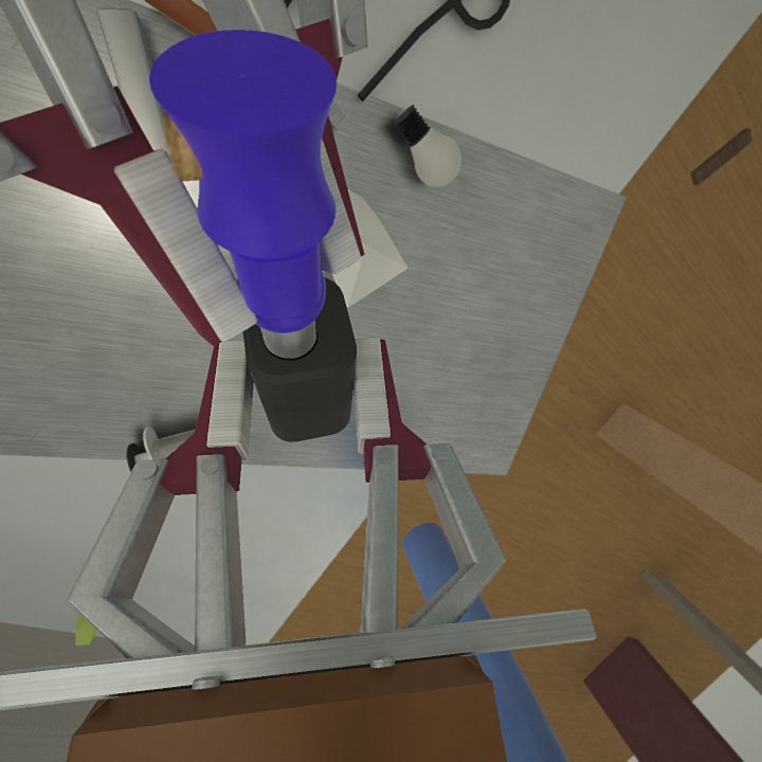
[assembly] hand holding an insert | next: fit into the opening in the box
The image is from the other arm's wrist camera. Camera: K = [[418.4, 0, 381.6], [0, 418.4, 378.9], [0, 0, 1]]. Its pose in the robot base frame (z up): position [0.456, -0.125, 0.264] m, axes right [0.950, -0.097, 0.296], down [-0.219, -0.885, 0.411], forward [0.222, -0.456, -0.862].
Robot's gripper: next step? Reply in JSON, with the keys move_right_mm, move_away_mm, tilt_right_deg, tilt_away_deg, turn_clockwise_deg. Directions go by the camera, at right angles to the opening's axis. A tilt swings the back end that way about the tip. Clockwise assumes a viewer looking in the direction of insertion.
{"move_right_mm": 0.2, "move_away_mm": 0.1, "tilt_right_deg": 0, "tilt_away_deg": 0, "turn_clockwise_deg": 0}

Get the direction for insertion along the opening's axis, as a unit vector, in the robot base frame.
[0.00, -0.79, -0.61]

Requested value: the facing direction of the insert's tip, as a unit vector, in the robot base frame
[0.00, -0.79, -0.61]
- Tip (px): (290,337)
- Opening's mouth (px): (291,337)
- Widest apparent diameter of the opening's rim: 54 px
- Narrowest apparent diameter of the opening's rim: 45 px
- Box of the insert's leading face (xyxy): [265, 317, 314, 358]
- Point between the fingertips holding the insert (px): (285,292)
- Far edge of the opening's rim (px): (287,315)
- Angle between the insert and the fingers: 33°
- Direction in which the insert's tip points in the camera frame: [-0.10, 0.45, 0.89]

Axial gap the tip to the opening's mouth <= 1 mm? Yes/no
Yes
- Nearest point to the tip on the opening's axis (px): (291,337)
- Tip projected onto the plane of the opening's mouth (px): (290,337)
